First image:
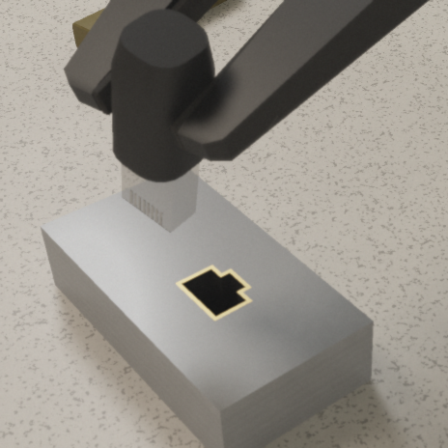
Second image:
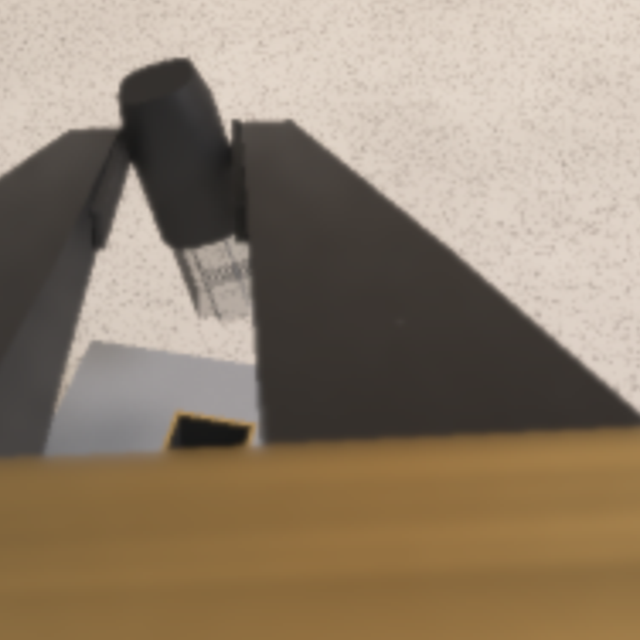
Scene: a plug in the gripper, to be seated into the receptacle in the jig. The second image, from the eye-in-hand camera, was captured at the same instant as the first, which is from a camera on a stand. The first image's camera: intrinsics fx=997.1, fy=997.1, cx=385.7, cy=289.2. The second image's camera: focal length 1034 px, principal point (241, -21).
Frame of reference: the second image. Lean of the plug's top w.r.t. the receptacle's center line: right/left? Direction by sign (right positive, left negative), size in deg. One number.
-15
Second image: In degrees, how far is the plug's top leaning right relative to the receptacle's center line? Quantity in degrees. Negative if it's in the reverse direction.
-15
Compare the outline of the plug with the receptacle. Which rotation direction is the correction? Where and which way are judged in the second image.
Clockwise
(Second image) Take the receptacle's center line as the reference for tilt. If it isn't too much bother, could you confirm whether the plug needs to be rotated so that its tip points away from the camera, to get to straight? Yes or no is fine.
Yes
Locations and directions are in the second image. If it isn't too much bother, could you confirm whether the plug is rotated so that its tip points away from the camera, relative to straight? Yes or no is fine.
No
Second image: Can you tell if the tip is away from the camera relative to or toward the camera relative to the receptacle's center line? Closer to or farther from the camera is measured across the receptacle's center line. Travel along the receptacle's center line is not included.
Away
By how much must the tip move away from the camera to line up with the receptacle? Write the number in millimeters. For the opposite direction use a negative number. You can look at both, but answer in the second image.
-6.1
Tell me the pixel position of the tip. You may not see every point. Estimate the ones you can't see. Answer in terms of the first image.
(158, 205)
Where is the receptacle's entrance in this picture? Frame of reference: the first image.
(213, 292)
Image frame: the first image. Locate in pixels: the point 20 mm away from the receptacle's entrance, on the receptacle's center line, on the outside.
(204, 212)
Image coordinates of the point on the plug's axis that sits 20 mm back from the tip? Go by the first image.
(161, 128)
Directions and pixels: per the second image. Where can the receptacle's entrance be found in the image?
(209, 438)
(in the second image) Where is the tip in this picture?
(235, 297)
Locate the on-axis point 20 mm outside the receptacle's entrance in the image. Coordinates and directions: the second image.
(203, 343)
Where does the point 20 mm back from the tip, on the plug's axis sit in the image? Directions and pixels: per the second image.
(196, 191)
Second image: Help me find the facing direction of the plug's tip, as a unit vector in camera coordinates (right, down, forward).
[0.29, 0.89, 0.34]
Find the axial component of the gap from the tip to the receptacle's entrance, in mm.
23.2 mm
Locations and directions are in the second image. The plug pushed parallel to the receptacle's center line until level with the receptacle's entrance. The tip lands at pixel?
(239, 406)
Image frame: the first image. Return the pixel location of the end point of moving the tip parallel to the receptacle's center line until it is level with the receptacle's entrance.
(172, 299)
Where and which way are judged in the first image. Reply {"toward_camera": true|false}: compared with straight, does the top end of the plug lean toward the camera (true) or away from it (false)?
{"toward_camera": true}
